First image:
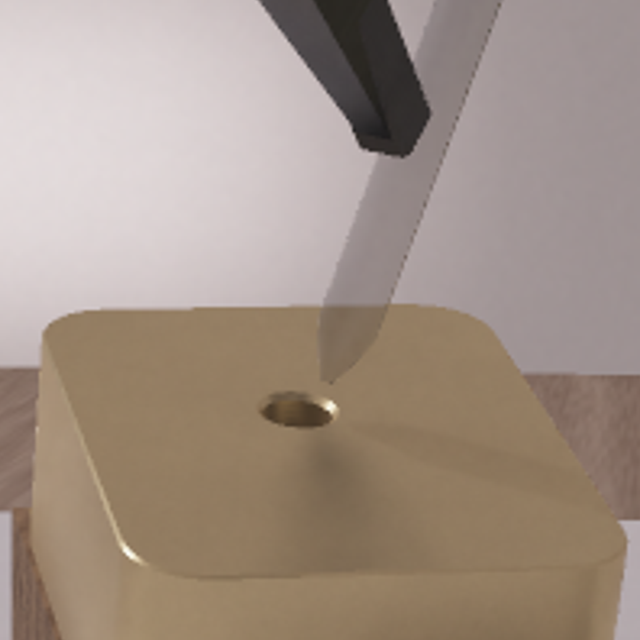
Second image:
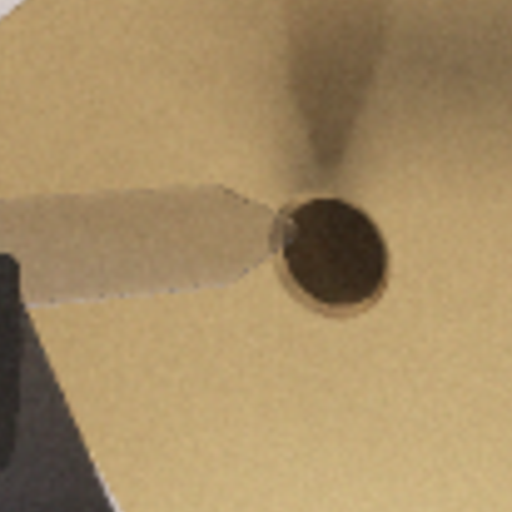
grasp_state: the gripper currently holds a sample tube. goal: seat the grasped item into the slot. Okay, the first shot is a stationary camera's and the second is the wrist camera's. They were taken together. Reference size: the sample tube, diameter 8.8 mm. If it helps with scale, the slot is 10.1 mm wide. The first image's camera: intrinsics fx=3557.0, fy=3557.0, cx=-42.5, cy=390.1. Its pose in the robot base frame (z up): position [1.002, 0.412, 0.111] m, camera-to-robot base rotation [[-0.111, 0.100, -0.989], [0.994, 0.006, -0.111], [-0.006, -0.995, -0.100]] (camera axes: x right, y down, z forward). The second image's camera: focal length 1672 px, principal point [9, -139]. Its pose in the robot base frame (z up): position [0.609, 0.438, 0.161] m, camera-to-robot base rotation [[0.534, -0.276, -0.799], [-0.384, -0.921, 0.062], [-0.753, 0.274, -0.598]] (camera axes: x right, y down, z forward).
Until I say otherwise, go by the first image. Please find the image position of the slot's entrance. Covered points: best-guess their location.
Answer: [297, 409]
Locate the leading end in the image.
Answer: [327, 382]
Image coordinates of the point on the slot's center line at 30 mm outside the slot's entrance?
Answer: [315, 216]
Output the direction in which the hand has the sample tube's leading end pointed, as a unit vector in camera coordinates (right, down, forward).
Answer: [-0.34, 0.94, 0.08]
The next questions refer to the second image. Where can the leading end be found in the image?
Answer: [287, 229]
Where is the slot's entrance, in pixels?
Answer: [328, 254]
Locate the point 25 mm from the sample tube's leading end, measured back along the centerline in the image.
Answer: [49, 249]
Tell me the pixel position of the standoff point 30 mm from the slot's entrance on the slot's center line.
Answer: [167, 365]
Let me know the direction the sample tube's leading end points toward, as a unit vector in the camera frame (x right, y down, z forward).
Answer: [0.87, 0.04, 0.50]
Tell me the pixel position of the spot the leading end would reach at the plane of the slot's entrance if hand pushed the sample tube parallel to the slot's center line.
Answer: [308, 216]
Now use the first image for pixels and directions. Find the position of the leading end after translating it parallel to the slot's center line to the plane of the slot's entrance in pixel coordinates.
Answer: [324, 410]
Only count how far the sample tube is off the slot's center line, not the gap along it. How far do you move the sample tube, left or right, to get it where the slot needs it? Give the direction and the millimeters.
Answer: 3.8 mm left
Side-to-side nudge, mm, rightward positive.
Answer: -3.8 mm
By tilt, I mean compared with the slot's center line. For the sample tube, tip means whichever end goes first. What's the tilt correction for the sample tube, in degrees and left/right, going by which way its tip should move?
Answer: 15° right
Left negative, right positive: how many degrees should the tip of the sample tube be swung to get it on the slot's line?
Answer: 15°
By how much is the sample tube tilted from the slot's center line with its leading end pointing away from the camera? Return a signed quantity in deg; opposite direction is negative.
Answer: -22
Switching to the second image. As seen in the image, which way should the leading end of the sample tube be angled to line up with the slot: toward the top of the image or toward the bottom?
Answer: top
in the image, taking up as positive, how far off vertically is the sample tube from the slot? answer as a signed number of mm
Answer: +3.2 mm
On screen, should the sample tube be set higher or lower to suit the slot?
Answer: lower
